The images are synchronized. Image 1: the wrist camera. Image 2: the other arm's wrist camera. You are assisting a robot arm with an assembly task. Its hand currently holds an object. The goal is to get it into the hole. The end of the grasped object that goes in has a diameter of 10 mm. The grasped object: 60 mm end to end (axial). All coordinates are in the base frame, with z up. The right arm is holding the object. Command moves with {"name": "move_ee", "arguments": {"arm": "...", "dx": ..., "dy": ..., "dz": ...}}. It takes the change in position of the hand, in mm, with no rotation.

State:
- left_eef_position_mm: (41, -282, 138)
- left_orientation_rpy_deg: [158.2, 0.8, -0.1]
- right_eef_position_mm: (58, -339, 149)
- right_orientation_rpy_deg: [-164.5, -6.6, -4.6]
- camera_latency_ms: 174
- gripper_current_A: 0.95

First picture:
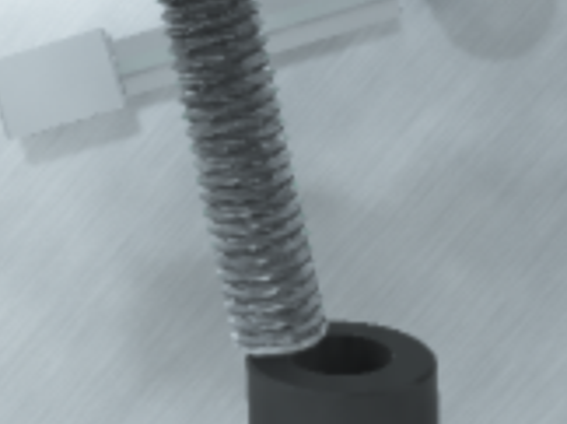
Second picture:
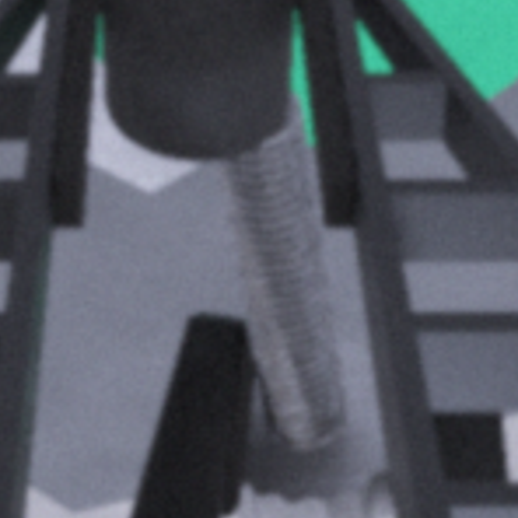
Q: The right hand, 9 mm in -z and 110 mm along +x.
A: {"name": "move_ee", "arguments": {"arm": "right", "dx": 110, "dy": 0, "dz": -9}}
